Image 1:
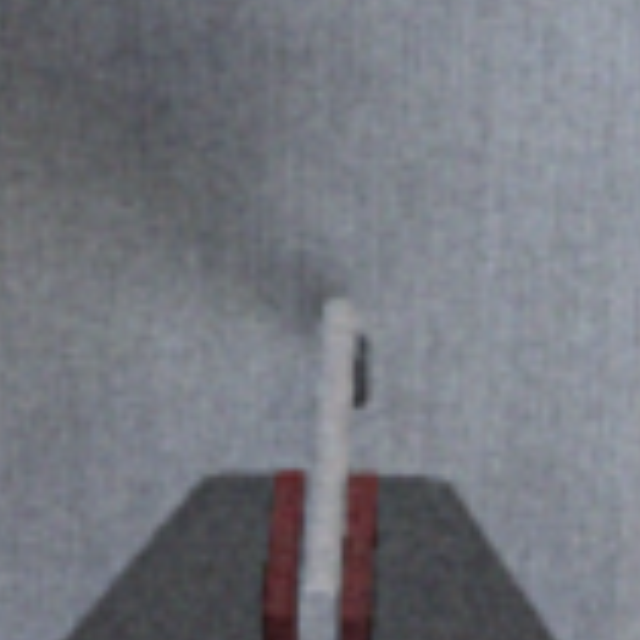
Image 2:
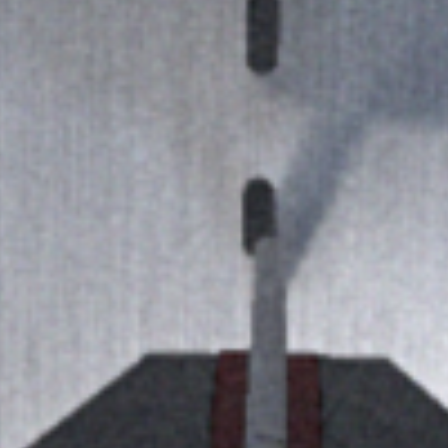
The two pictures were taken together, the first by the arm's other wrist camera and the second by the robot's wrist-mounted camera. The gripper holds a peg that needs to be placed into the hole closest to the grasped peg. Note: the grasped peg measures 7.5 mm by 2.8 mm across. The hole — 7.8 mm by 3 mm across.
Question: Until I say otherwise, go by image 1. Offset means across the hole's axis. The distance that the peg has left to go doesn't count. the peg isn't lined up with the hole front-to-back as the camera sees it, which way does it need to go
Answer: back, away from the camera
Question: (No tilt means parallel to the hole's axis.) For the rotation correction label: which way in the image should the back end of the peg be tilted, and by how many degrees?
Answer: Right, 10°
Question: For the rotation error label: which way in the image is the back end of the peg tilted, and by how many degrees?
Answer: Left, 10°
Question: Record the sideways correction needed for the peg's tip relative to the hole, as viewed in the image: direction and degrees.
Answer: Left, 10°
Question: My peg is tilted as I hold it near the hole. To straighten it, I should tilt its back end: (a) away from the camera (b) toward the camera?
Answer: a
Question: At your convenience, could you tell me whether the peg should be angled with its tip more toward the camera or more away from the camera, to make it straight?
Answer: Toward
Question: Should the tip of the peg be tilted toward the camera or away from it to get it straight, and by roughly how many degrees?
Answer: Toward the camera, 4°
